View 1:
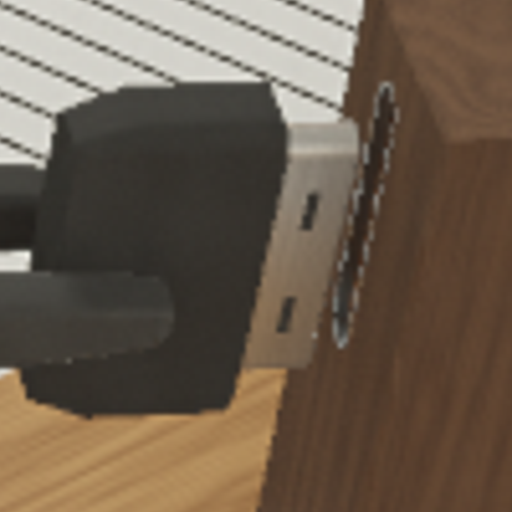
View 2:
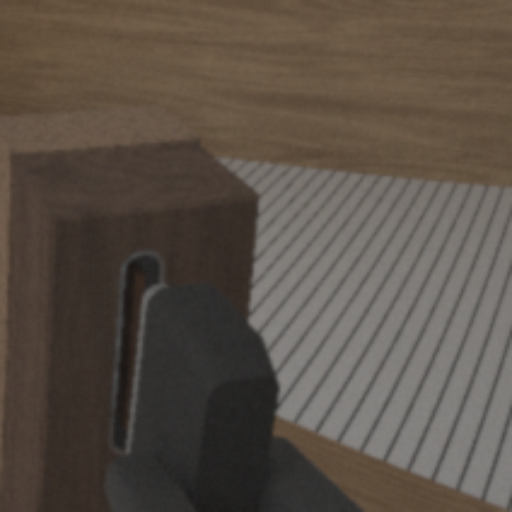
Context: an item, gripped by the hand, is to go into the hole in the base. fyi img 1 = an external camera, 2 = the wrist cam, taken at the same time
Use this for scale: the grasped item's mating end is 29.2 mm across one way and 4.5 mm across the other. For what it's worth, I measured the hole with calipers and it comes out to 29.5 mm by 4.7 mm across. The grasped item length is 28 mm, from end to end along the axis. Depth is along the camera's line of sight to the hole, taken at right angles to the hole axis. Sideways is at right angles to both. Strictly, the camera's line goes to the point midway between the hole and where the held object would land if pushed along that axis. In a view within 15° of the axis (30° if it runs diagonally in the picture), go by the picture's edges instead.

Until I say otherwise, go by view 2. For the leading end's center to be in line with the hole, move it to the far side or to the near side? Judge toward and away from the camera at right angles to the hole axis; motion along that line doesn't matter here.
Near side

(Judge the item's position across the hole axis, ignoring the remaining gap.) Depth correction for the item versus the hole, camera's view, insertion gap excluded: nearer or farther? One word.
nearer

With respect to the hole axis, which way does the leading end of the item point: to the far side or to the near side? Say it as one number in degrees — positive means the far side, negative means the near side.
0
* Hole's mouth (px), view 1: (363, 216)
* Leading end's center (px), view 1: (329, 246)
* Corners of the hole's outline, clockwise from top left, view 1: (383, 79), (396, 109), (344, 349), (332, 318)
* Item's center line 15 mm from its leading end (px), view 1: (179, 252)
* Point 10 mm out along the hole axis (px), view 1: (263, 220)
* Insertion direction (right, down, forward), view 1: [0.98, -0.06, 0.20]
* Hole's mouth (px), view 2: (136, 357)
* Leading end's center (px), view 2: (149, 385)
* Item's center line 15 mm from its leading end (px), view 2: (187, 443)
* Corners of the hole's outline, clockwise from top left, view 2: (125, 259), (161, 255), (145, 447), (111, 451)
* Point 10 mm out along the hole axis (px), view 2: (159, 394)
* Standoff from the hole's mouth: 3.2 mm
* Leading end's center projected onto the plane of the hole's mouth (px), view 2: (142, 374)
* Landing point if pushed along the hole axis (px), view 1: (361, 245)

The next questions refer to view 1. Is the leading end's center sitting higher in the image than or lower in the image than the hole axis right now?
Lower

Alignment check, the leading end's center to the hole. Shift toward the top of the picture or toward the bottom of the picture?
Up
